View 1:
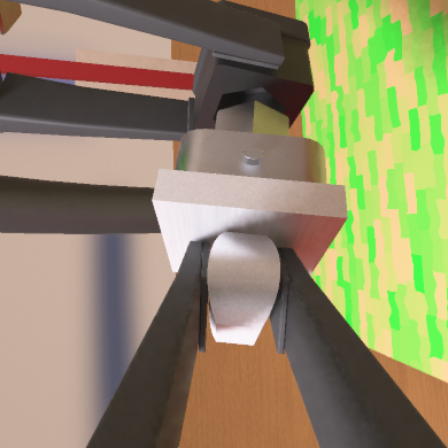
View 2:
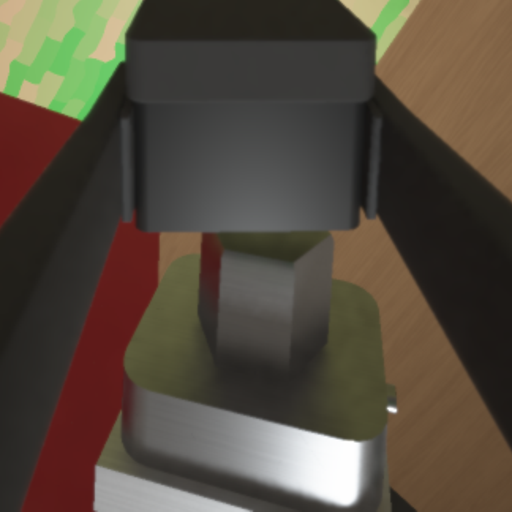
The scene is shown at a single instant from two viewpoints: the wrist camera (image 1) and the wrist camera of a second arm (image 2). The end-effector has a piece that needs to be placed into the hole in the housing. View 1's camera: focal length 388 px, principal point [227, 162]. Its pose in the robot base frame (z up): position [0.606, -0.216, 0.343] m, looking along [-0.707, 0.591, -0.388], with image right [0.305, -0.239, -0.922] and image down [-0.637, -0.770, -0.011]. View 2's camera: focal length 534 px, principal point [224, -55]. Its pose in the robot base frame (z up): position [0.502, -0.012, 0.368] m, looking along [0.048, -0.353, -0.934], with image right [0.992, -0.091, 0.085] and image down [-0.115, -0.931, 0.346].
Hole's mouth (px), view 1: [248, 113]
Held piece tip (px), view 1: [251, 125]
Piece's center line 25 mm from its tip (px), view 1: [247, 179]
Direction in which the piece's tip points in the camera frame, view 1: [0.09, -0.83, 0.55]
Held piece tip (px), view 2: [267, 222]
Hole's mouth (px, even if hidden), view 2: [242, 173]
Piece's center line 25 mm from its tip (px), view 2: [260, 325]
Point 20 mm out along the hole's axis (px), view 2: [240, 253]
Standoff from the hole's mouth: 11.5 mm
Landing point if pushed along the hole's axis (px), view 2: [268, 176]
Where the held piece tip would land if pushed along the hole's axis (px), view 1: [250, 103]
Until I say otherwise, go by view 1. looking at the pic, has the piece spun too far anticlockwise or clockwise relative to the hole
anticlockwise
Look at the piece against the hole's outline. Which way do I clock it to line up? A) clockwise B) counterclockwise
A
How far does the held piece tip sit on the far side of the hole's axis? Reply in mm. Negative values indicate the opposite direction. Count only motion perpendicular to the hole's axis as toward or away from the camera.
-5.9
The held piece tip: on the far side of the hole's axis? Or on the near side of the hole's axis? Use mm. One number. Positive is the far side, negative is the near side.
-5.9
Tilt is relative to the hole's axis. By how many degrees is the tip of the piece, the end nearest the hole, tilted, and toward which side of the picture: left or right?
5° to the right
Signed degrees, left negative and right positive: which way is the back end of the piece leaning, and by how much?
-5°
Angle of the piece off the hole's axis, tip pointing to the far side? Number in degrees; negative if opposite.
-1
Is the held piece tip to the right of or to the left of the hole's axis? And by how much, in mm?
0.9 mm right
